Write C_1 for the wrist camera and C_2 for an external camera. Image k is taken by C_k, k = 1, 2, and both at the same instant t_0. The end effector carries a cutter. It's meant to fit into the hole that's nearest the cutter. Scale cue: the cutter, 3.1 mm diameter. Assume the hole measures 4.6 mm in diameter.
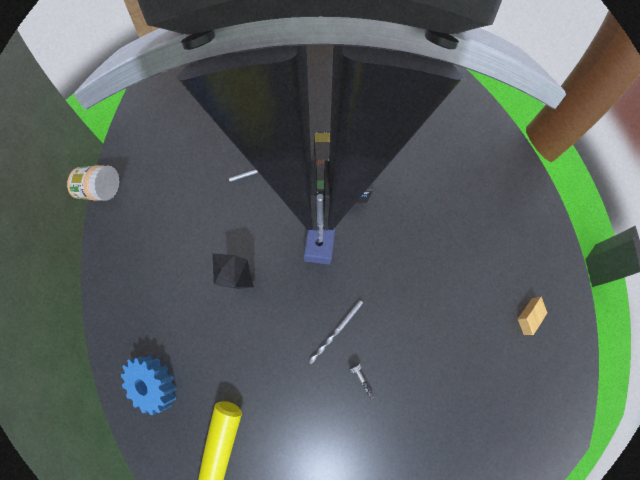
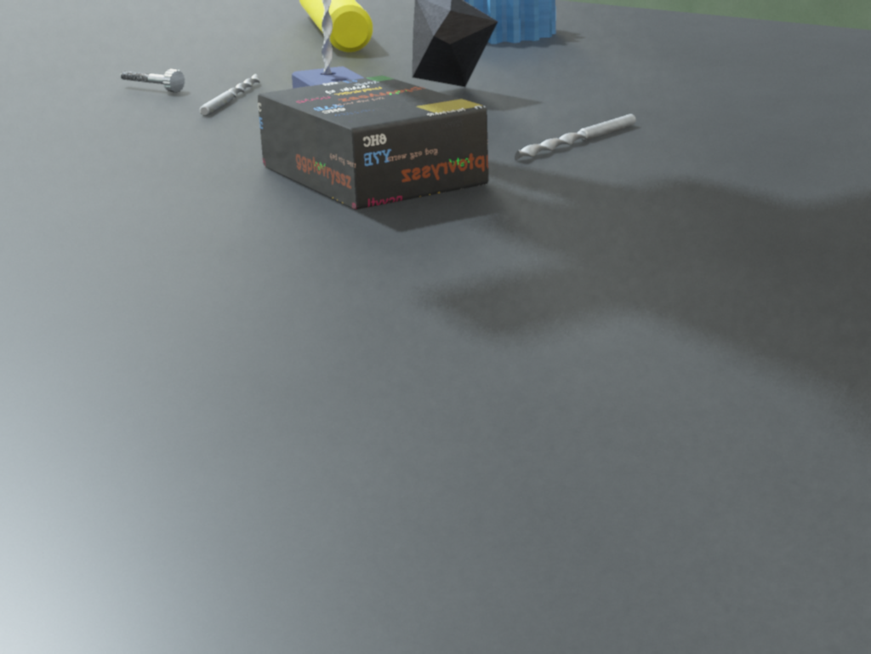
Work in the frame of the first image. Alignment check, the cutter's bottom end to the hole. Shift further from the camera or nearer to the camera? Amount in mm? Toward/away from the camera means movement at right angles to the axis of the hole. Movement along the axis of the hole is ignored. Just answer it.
1 mm nearer
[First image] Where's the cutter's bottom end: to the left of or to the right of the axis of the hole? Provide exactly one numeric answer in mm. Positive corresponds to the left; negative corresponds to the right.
0
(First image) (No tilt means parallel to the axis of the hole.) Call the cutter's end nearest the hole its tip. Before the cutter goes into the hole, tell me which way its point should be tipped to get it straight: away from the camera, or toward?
Away
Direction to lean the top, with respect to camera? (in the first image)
Toward the camera.
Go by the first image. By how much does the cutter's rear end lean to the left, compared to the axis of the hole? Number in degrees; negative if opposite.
3
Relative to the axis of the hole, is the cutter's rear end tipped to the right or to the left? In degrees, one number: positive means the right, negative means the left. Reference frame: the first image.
-3
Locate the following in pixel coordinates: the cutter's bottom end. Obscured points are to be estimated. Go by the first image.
(320, 241)
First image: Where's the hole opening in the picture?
(319, 242)
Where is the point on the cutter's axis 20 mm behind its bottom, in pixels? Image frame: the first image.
(320, 227)
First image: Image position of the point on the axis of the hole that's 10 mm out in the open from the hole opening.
(319, 236)
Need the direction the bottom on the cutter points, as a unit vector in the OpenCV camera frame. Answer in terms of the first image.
[0.00, 0.36, 0.93]
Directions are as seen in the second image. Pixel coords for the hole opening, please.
(328, 73)
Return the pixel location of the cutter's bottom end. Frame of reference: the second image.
(327, 73)
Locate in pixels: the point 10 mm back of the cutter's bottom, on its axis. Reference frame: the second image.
(327, 37)
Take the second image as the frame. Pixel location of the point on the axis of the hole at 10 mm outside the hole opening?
(326, 37)
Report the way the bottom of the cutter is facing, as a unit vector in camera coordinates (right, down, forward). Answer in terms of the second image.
[-0.02, 0.93, 0.37]
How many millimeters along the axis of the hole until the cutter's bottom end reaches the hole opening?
0 mm
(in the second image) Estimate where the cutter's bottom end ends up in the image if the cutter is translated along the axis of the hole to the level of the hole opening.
(327, 74)
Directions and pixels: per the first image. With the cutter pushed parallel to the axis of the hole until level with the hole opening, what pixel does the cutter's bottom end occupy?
(320, 241)
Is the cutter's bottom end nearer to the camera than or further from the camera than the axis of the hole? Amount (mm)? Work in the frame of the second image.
1 mm nearer
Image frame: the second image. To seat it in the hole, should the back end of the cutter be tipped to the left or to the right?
left
